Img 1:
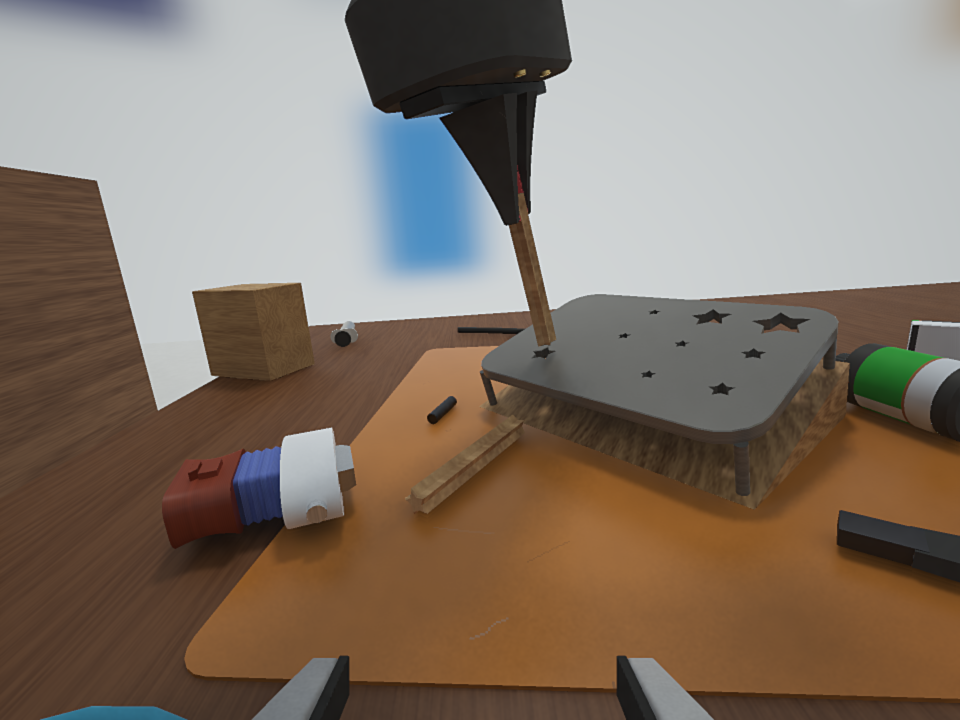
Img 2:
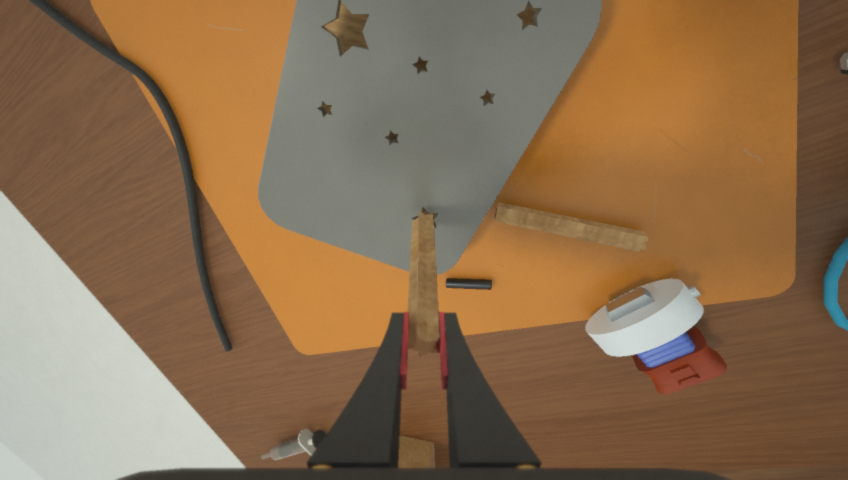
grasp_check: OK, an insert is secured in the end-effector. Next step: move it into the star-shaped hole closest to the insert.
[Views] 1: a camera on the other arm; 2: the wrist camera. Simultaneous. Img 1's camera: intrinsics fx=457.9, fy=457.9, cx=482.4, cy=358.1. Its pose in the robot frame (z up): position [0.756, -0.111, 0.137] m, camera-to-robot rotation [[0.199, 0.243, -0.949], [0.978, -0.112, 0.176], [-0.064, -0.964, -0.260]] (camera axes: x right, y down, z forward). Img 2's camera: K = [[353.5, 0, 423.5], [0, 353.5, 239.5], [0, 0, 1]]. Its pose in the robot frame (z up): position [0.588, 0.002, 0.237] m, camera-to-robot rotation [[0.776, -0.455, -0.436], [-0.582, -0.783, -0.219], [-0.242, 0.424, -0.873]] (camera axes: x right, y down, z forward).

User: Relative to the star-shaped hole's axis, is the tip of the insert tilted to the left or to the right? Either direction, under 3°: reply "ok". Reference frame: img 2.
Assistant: ok
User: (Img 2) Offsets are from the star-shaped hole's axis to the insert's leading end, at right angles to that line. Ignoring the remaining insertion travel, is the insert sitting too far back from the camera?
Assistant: No.
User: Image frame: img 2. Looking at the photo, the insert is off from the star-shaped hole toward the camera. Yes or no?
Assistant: Yes
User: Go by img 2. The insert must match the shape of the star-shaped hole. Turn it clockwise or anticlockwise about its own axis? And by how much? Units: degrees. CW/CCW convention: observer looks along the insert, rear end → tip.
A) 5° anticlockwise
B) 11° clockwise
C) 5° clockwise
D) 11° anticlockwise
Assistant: B
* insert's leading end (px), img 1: (546, 342)
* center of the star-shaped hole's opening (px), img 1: (542, 353)
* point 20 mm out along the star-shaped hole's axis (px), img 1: (535, 321)
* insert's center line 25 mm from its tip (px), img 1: (536, 302)
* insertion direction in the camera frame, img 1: [0.27, 0.87, 0.41]
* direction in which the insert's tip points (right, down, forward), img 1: [0.27, 0.87, 0.41]
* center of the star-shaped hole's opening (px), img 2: (426, 219)
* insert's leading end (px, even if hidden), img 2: (423, 220)
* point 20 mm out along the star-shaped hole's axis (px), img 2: (426, 239)
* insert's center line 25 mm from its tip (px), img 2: (424, 247)
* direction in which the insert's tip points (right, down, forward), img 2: [0.00, -0.53, 0.84]
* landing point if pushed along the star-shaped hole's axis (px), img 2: (423, 214)
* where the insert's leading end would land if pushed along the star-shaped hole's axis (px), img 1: (548, 351)
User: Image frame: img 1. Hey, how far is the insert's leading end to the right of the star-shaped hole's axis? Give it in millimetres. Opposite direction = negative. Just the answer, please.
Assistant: 3
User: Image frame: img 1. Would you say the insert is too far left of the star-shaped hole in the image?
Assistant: No
